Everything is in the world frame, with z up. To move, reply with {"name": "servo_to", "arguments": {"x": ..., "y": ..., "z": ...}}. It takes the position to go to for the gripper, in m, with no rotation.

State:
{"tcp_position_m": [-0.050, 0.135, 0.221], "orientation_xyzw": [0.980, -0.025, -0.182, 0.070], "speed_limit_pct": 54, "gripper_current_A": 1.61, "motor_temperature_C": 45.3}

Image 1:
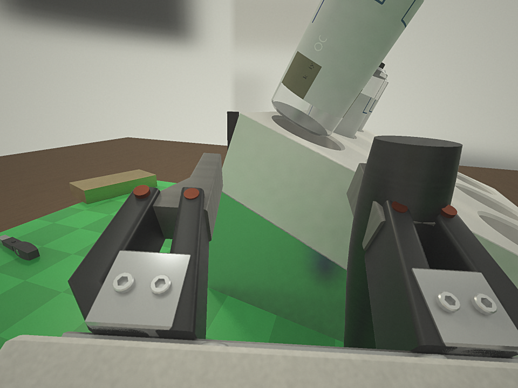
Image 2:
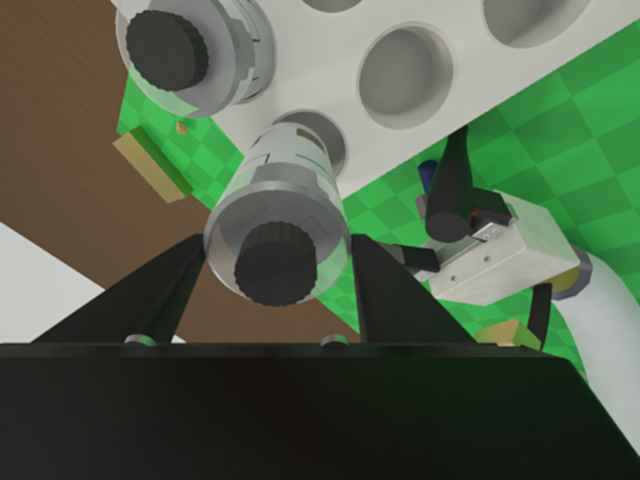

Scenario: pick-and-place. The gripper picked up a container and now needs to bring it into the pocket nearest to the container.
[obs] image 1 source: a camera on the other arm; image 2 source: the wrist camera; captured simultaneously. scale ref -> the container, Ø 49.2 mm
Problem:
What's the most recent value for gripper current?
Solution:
1.61 A
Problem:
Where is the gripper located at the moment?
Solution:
[-0.050, 0.135, 0.221]
